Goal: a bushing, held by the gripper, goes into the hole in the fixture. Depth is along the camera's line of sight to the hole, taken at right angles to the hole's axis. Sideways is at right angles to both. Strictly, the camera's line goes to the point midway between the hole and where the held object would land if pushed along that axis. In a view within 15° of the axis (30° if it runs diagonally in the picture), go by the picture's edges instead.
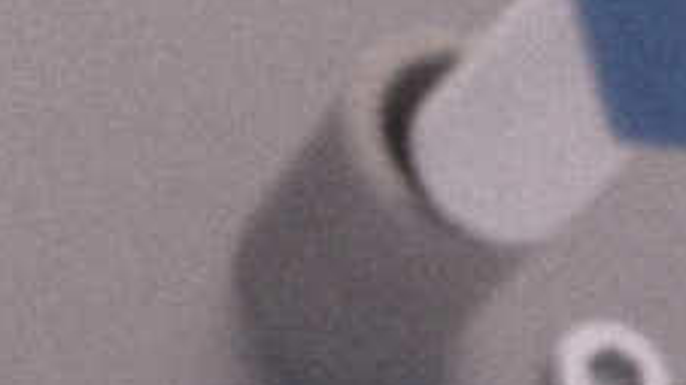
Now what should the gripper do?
Swing the bushing's back end 2° left and 2° to the near side, pivoting on its leading end. Shift the bushing 1.7 mm left and 2.2 mm to the far side. Then push it straight in.
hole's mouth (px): (466, 134)
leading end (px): (495, 162)
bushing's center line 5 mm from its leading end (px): (548, 105)
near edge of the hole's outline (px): (419, 191)
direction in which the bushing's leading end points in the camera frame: [-0.50, 0.52, 0.69]
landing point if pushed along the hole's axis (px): (472, 190)
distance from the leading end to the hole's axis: 2.8 mm
